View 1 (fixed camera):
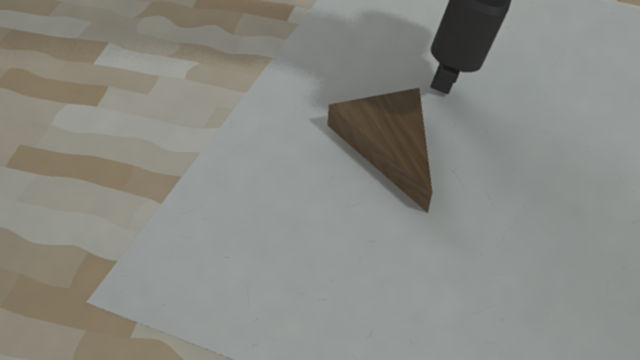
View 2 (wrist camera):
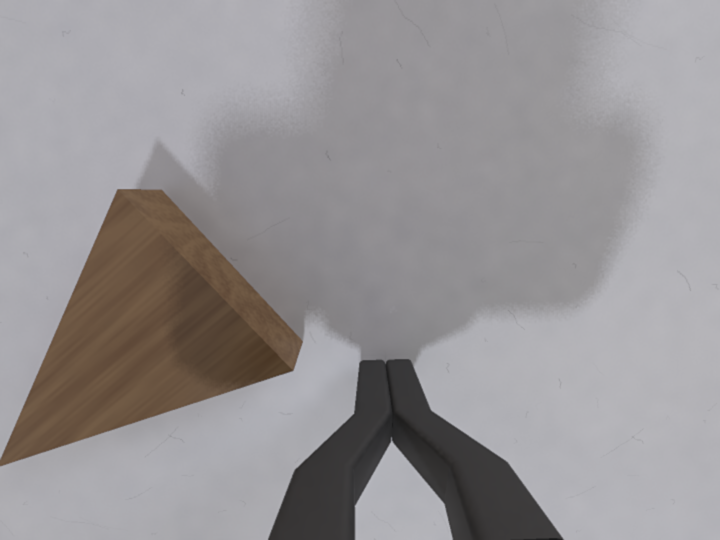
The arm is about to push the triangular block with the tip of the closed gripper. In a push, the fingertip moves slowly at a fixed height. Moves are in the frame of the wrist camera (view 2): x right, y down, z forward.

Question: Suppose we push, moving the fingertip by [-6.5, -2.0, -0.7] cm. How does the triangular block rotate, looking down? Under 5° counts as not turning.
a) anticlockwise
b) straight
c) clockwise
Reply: a
